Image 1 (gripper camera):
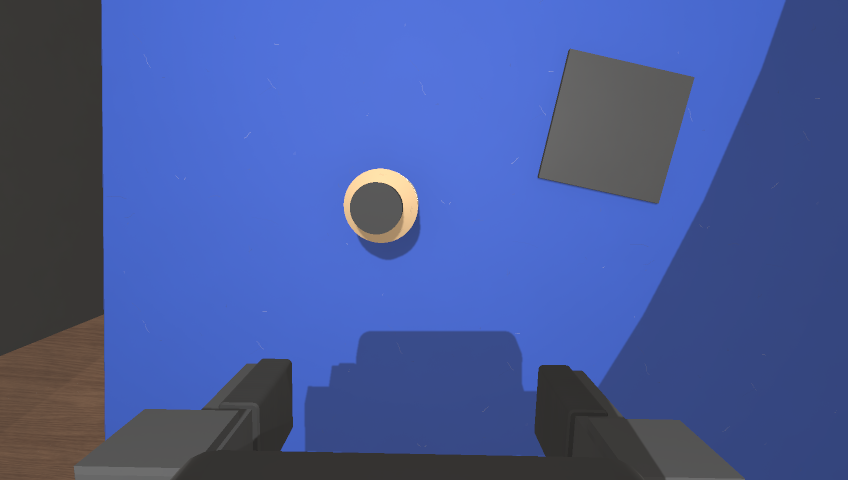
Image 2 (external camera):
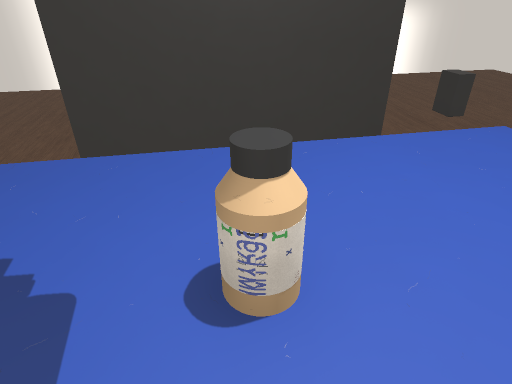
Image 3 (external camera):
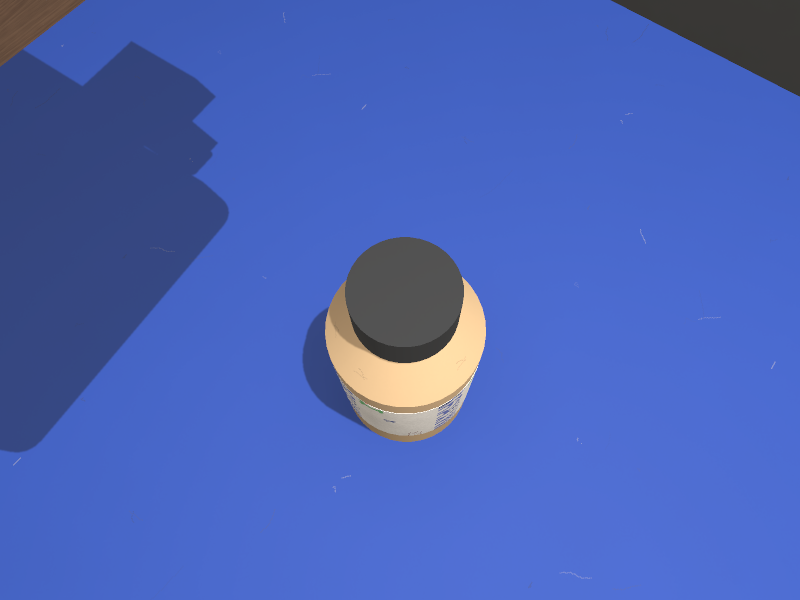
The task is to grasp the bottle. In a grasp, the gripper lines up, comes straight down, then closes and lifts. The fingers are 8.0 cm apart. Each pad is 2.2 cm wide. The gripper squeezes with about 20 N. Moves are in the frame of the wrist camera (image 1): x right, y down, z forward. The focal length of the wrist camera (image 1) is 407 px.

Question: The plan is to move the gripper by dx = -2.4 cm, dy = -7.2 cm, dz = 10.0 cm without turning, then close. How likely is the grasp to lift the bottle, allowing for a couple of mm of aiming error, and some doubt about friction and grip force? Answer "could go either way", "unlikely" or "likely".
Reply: likely
